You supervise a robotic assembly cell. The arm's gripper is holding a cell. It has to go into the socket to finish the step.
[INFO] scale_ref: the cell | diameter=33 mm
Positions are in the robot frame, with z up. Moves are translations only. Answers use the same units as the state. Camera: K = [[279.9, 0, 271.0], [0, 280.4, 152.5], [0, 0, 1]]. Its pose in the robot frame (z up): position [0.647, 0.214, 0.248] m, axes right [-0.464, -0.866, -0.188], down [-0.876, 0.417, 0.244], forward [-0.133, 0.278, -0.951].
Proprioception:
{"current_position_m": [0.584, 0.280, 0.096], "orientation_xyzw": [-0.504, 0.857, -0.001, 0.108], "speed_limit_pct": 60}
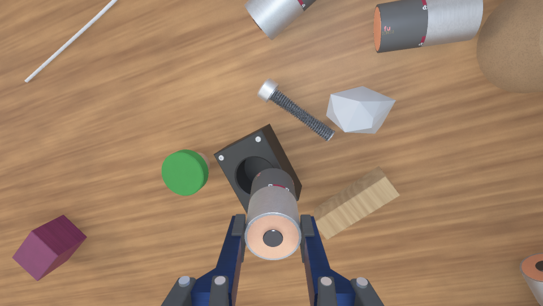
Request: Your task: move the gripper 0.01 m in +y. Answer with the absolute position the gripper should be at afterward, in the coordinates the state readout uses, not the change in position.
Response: [0.584, 0.290, 0.096]
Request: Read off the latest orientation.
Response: [-0.504, 0.857, -0.001, 0.108]
